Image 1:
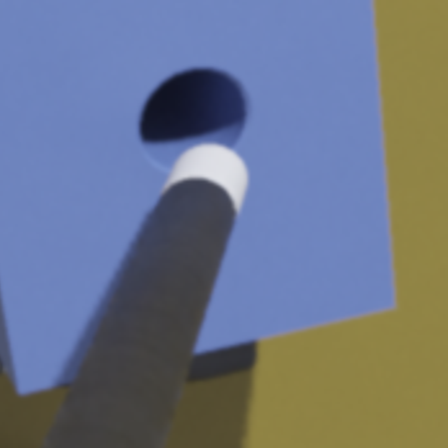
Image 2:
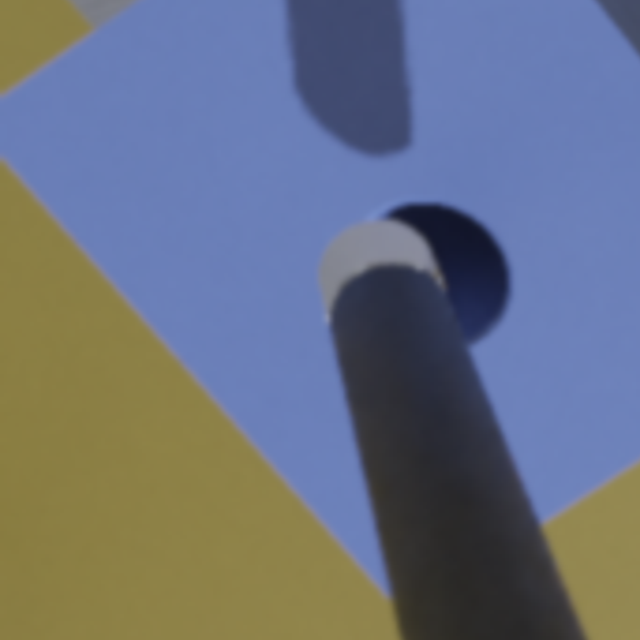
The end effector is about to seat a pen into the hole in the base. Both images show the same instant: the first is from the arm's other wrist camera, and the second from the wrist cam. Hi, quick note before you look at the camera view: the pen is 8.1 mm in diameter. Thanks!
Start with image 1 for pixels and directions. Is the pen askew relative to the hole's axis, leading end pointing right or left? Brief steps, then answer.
Leading end at (209, 177)
50 mm back along its center line: (150, 327)
If it were straight, that would be at (413, 371)
The difference has a component of 245.2 px left
At about 11.56 px/mm, that's 245.2 / 11.56 = 21.2 mm
Its rear end leans asin(21.2 / 50) = 25° that way, so its leading end points right
Answer: Right
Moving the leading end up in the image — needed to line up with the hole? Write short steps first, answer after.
Leading end at (209, 177), hole at (194, 122)
Gap along the axis ≈ 8.1 mm
Pushed straight in, it lands at (185, 154)
Its miss has a component of 33.3 px down in the image
Scale that way ≈ 8.27 px/mm
Offset = 33.3 / 8.27 = 4.0 mm
Answer: Yes
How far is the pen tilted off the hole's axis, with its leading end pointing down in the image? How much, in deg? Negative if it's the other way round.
+2
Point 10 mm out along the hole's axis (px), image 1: (224, 149)
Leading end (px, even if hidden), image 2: (375, 268)
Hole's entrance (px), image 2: (428, 276)
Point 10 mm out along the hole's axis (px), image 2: (383, 326)
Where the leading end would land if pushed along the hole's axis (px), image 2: (412, 229)
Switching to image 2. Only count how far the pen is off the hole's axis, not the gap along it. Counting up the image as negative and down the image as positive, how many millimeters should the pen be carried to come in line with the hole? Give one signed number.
+4.0 mm
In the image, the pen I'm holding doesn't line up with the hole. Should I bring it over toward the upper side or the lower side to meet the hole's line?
lower
